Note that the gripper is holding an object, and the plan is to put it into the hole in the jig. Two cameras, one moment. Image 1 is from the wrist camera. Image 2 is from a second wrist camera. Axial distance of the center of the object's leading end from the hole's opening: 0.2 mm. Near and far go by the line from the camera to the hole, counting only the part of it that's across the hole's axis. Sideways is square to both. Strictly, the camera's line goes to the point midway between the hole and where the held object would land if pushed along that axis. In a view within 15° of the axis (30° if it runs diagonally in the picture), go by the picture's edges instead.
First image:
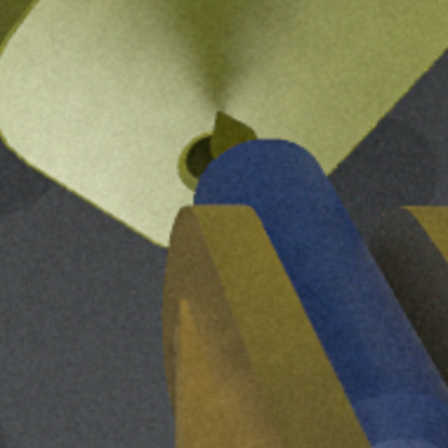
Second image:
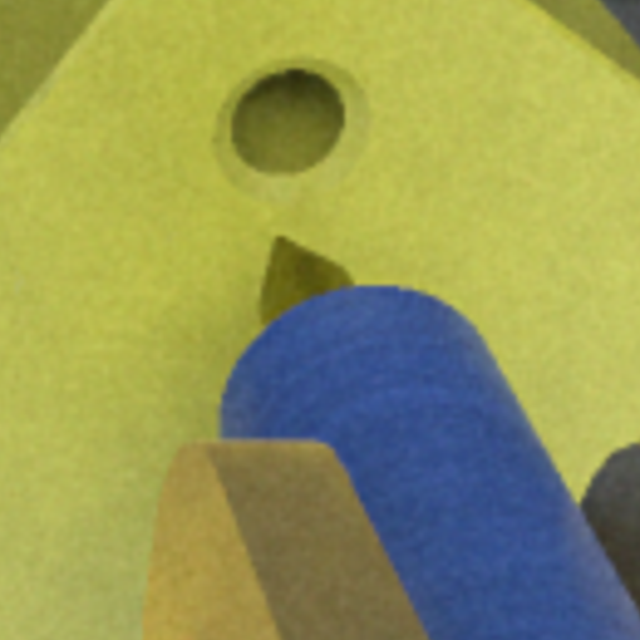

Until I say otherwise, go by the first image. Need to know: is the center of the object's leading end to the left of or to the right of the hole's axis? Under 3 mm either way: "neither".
neither

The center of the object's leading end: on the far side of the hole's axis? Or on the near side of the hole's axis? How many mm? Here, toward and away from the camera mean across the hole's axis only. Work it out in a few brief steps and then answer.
The first image: leading end at (219, 113), hole at (213, 163)
The second image: leading end at (279, 241), hole at (291, 131)
Let g be the gap along the axis, d the offset away from the first image's camera, and s the offset to the right in the first image
s ≈ 2.4 mm
In the first image it looks -4.1 mm out along the axis: 0.5 g + 0.87 d - 0.01 s = -4.1
In the second image it looks 4.2 mm out along the axis: 0.44 g - 0.9 d - 0.06 s = 4.2
Solving: g = 0.1 mm, d = -4.8 mm
Answer: 4.8 mm to the near side
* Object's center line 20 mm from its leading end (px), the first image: (268, 216)
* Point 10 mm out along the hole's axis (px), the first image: (234, 212)
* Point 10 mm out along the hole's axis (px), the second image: (339, 223)
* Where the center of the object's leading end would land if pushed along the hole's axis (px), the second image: (278, 240)
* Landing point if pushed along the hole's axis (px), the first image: (219, 113)

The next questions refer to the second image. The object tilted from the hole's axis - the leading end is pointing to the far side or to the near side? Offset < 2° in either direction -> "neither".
neither
